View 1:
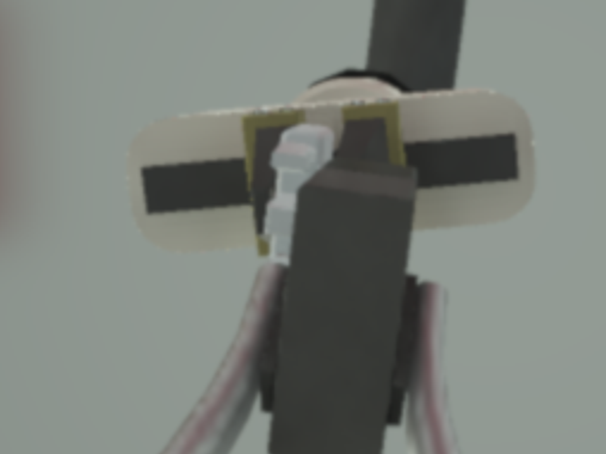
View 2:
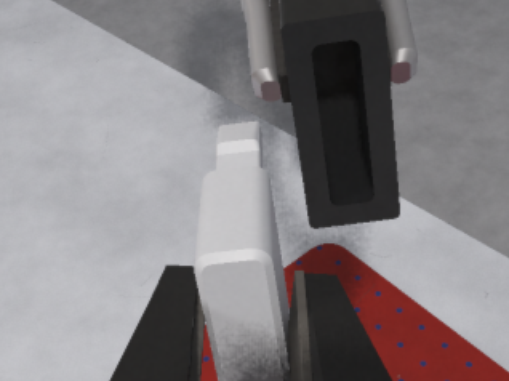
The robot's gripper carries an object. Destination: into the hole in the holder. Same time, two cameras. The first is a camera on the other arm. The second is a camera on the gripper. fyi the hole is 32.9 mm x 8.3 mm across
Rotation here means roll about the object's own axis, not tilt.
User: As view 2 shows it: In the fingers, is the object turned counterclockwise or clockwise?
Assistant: counterclockwise
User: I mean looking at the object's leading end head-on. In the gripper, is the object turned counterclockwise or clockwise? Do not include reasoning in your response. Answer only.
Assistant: clockwise
